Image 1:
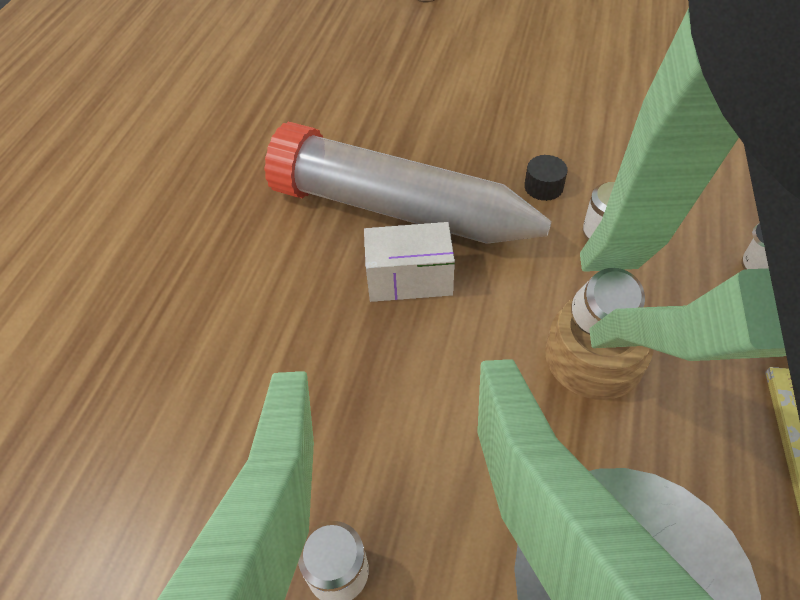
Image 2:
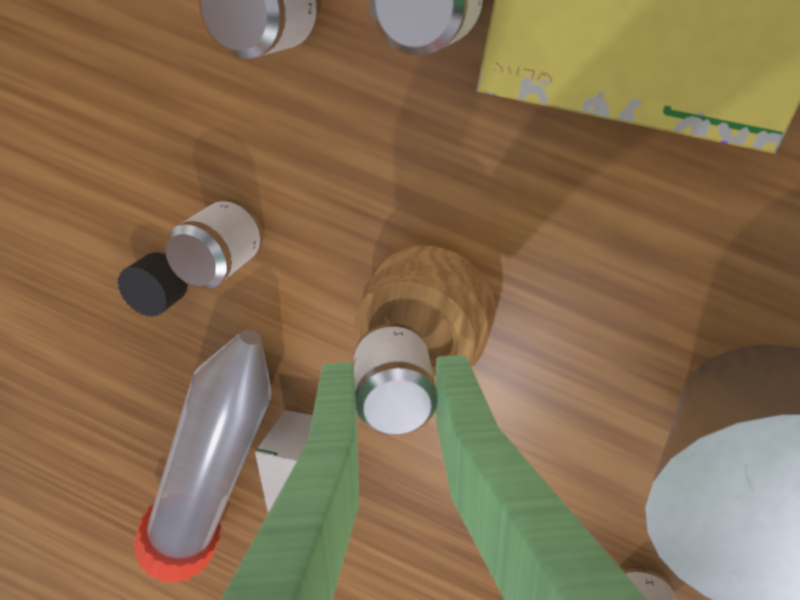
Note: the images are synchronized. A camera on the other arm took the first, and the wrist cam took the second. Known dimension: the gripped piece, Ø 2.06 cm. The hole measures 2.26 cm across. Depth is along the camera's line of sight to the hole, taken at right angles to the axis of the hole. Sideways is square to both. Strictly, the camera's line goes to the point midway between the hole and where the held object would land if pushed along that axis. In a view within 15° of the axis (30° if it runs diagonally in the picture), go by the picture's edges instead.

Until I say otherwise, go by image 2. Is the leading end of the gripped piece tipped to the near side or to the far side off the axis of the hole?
far side

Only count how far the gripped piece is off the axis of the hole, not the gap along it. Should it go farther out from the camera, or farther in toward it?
Farther in toward the camera, 5.1 mm.

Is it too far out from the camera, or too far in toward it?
Too far out from the camera, 5.1 mm.

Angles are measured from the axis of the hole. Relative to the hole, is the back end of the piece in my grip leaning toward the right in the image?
Yes

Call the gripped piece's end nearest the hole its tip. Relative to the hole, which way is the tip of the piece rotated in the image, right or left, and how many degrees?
Left, 19.2 degrees
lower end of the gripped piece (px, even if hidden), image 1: [596, 311]
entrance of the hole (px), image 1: [605, 327]
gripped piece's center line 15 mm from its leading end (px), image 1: [608, 301]
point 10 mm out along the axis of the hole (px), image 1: [611, 312]
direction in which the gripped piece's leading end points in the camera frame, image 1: [-0.01, 0.25, 0.97]
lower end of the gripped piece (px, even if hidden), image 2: [390, 351]
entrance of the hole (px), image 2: [413, 339]
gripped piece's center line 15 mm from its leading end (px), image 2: [394, 382]
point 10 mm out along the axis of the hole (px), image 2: [402, 358]
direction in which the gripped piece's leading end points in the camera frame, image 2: [-0.08, -0.47, 0.88]
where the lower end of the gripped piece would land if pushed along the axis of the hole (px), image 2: [394, 345]
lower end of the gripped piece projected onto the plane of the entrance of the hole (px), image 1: [594, 316]
